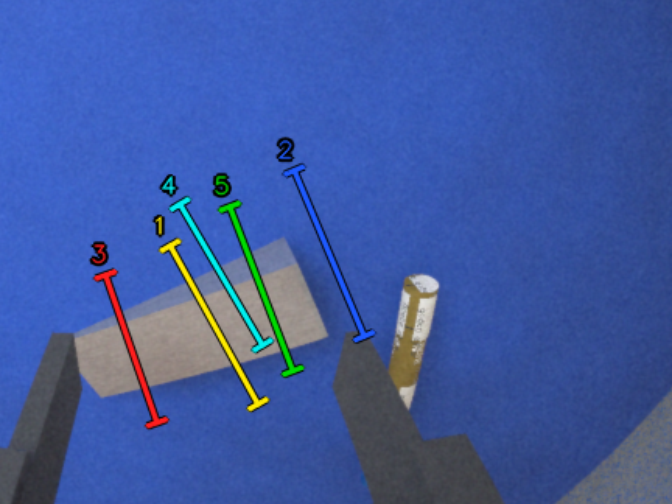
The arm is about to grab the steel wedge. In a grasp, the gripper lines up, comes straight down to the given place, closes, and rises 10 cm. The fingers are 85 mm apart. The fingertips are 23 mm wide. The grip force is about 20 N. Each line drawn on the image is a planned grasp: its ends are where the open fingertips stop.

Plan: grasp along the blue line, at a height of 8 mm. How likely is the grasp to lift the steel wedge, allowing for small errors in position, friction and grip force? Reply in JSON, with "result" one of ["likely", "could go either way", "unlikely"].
{"result": "unlikely"}
